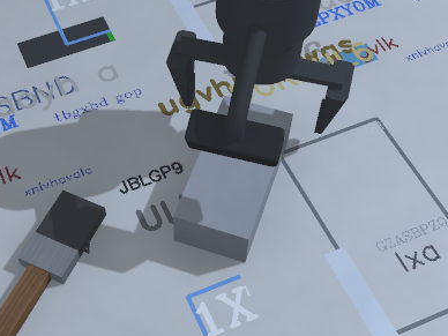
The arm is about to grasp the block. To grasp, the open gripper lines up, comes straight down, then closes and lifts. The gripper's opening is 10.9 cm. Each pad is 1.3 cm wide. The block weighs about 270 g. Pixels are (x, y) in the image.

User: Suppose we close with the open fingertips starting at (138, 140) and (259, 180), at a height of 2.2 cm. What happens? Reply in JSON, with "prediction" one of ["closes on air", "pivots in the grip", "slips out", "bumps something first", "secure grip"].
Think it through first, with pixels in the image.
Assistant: Way in: a finger hits the block at (260, 176).
Answer: {"prediction": "bumps something first"}
